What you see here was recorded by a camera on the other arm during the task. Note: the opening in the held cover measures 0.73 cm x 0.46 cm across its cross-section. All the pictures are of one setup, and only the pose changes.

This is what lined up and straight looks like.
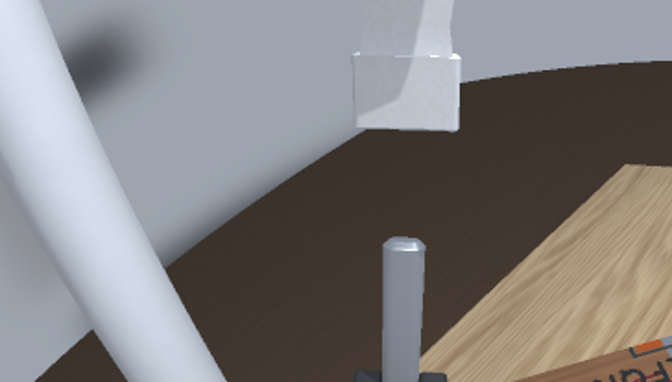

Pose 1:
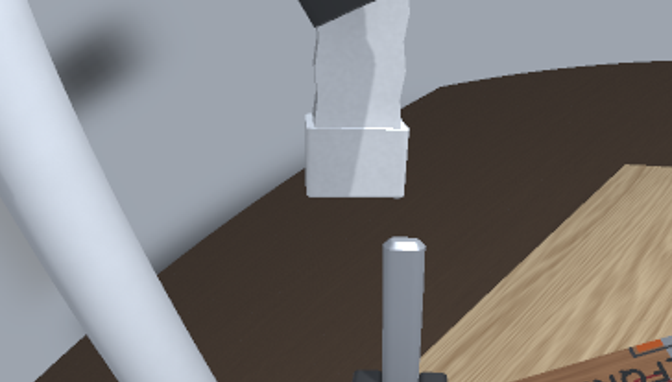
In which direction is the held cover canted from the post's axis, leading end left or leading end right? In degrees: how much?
left, 3.4°
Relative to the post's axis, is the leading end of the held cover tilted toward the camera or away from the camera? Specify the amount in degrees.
away, 1.2°
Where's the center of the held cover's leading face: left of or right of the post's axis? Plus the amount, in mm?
left, 8.1 mm
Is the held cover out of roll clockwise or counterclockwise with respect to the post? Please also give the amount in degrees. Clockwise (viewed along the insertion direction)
counterclockwise, 9.9°
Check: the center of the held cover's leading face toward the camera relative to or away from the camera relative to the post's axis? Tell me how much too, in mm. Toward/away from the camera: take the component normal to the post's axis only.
away, 1.3 mm
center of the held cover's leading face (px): (352, 185)

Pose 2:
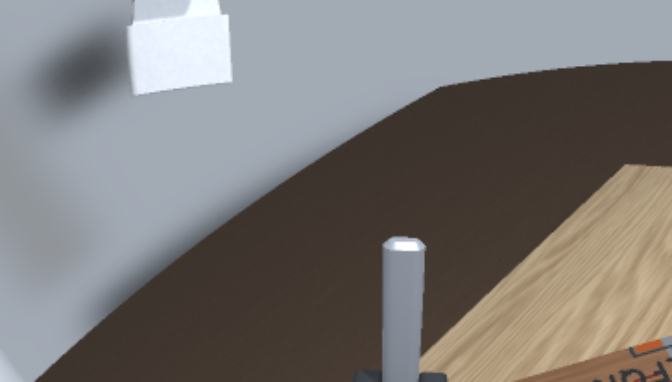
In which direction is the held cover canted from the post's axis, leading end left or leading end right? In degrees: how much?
left, 1.0°
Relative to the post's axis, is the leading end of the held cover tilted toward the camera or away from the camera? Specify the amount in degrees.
toward, 5.0°
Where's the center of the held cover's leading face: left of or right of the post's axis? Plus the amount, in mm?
left, 32.9 mm
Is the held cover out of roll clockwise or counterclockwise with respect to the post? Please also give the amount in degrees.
counterclockwise, 27.1°
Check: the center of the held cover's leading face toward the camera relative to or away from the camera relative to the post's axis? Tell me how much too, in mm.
away, 5.2 mm
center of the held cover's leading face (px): (179, 89)

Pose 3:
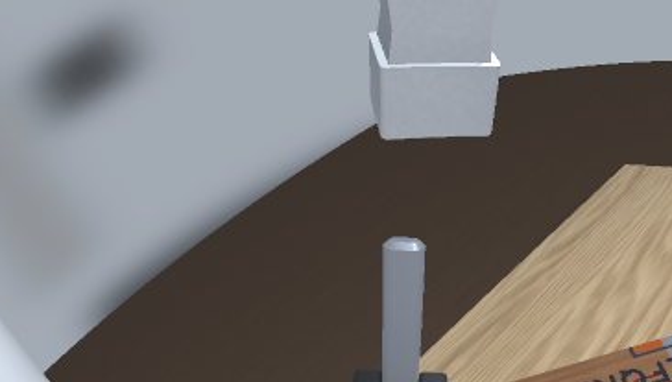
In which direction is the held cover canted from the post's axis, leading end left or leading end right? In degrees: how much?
left, 1.0°
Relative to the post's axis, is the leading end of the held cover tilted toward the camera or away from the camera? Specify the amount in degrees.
away, 21.1°
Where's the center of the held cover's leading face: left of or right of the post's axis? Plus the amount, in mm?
right, 3.2 mm
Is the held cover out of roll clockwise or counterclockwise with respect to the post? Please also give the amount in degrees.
counterclockwise, 10.0°
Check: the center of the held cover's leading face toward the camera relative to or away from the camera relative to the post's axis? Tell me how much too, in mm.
toward, 6.7 mm
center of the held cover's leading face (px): (428, 115)

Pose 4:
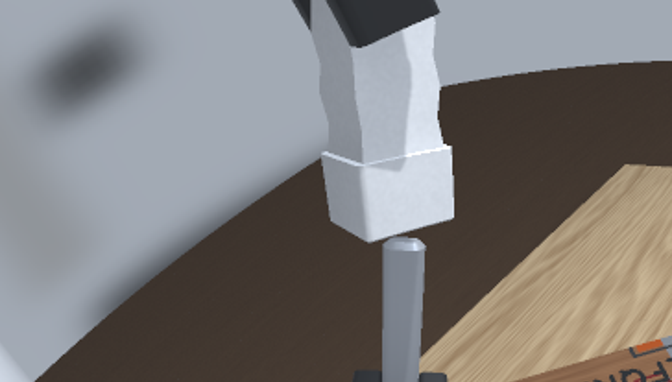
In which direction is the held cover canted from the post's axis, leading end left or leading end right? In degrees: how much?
right, 5.1°
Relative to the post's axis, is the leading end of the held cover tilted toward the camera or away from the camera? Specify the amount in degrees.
away, 0.7°
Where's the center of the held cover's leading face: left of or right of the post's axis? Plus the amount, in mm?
left, 1.9 mm
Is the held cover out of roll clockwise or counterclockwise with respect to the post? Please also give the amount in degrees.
counterclockwise, 32.9°
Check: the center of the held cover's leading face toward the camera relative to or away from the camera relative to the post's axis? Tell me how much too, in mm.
toward, 7.7 mm
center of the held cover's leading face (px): (391, 219)

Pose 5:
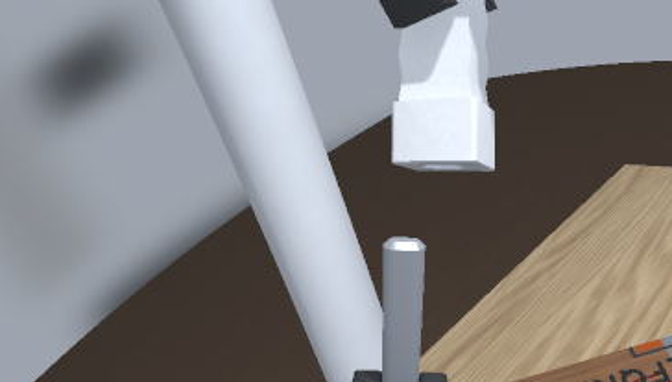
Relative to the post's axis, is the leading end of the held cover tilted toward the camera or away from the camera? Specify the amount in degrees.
toward, 21.5°
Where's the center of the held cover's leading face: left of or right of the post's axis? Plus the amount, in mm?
right, 6.1 mm
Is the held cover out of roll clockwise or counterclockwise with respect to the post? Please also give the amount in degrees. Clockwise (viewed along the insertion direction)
clockwise, 24.0°
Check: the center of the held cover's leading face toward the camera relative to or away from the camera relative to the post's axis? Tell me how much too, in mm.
away, 8.9 mm
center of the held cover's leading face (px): (444, 166)

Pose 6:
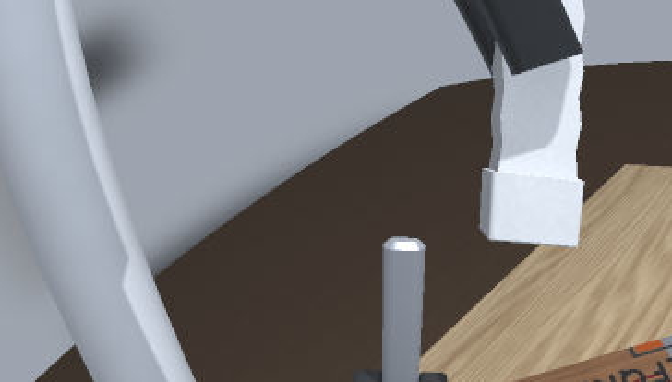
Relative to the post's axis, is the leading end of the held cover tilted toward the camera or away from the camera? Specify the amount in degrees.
toward, 11.9°
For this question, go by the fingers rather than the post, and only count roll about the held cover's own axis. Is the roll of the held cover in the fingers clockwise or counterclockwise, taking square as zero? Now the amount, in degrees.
0.0°
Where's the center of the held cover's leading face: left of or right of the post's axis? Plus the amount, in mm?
right, 19.6 mm
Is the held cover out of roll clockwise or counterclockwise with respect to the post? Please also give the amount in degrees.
0.0°
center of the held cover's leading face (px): (526, 237)

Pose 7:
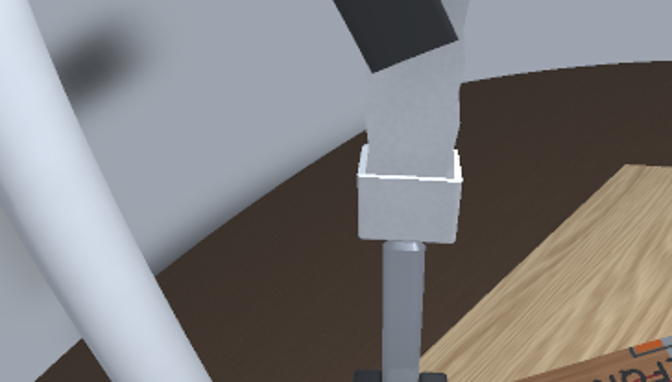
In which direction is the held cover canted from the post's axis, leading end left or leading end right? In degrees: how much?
left, 1.4°
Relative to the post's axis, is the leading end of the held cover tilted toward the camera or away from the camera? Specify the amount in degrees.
away, 10.8°
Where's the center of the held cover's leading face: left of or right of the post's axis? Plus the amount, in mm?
right, 0.4 mm
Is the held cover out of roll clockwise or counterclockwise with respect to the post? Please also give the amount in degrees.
0.0°
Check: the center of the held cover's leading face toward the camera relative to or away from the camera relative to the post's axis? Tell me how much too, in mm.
toward, 1.1 mm
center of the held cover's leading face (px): (407, 222)
